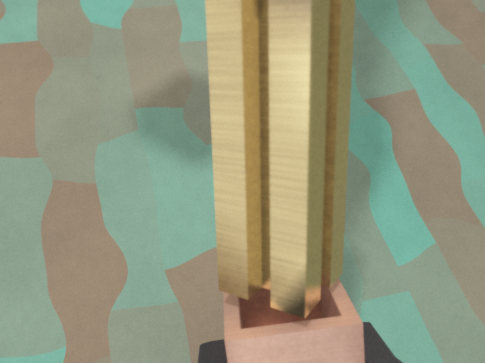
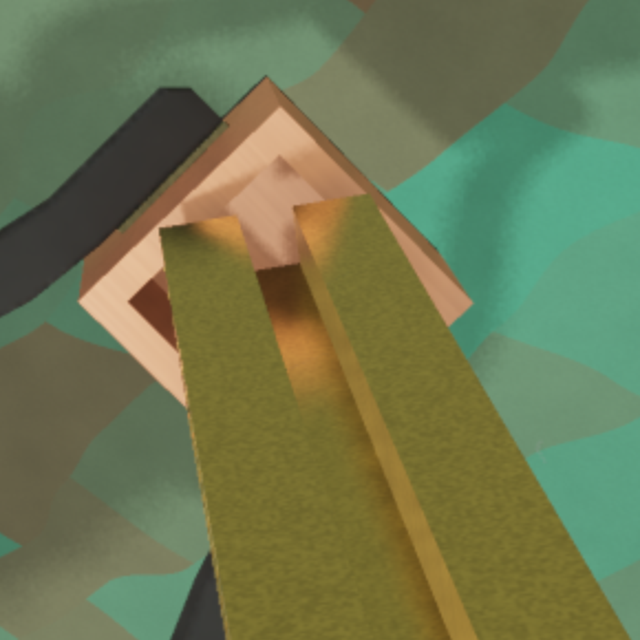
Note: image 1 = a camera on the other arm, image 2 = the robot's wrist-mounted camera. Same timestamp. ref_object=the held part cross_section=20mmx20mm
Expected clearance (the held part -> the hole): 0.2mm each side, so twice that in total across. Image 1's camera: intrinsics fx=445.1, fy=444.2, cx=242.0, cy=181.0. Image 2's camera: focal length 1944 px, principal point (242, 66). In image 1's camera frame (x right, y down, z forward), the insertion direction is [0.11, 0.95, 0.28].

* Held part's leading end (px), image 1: (282, 281)
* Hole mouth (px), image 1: (283, 295)
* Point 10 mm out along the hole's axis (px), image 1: (279, 254)
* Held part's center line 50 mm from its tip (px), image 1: (282, 42)
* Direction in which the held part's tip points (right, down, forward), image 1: [0.03, 0.95, 0.30]
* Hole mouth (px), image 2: (276, 302)
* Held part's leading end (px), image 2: (278, 311)
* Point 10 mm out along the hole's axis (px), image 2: (283, 329)
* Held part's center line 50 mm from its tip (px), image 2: (359, 547)
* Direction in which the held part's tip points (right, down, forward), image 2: [-0.09, -0.20, 0.97]
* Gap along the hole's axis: 3.6 mm
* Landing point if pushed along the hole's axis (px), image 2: (276, 302)
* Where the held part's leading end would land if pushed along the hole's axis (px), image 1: (283, 295)
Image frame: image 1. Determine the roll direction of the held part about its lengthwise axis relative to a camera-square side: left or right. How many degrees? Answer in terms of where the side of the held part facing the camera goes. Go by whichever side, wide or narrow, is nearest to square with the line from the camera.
Left, 27 degrees
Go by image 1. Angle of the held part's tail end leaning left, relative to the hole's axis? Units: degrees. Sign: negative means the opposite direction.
-5
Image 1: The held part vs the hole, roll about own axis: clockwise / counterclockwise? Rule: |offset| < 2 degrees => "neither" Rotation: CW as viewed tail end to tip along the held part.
Clockwise
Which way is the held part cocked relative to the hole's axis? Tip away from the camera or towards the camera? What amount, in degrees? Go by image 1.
Away, 1 degree
